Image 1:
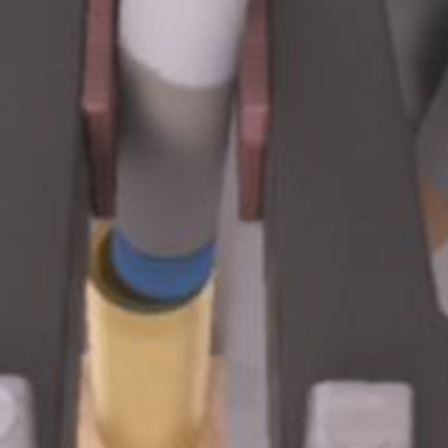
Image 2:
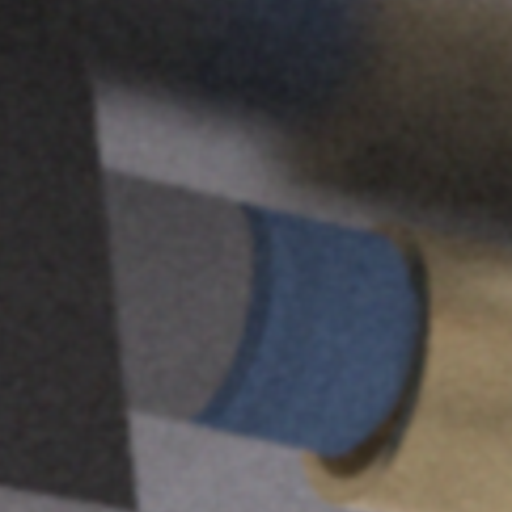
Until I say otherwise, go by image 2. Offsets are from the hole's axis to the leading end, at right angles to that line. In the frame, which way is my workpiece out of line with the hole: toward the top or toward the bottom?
top
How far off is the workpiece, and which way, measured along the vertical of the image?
0.7 mm toward the top
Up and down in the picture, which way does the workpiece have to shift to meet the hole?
Down
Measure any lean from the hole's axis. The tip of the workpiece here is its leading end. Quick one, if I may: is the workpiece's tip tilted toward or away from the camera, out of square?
Away
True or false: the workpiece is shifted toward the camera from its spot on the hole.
True
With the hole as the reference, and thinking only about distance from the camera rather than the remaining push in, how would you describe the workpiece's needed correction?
Further from the camera
